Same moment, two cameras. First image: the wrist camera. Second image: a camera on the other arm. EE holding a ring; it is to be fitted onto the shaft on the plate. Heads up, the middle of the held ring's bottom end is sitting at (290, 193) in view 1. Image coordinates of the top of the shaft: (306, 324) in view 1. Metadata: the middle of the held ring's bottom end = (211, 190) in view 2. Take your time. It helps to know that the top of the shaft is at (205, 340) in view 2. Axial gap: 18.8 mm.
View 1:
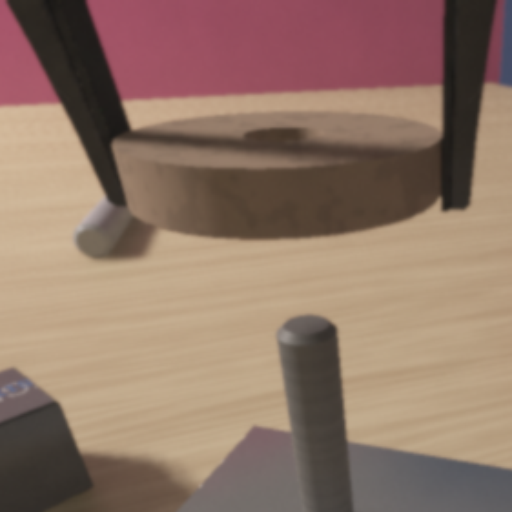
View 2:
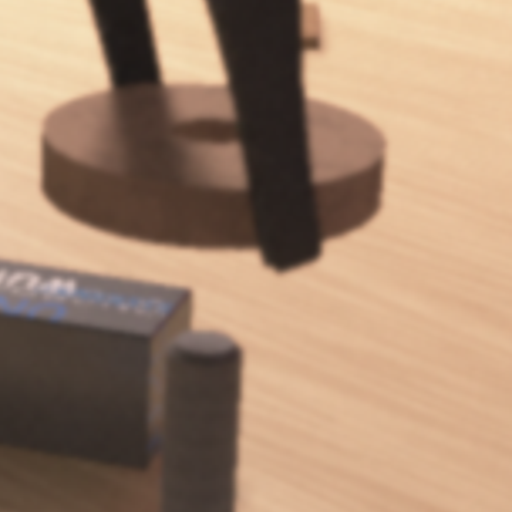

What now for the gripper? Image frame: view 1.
It's lined up and straight, so slide it straight on.
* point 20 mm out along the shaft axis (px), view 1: (289, 183)
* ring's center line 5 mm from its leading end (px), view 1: (286, 152)
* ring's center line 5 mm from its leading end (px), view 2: (213, 149)
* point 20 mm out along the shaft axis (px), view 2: (212, 179)
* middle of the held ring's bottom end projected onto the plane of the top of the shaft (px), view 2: (204, 341)
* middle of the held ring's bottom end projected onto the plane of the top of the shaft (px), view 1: (306, 324)
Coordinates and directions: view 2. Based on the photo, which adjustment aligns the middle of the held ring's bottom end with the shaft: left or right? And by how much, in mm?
right, 0.1 mm
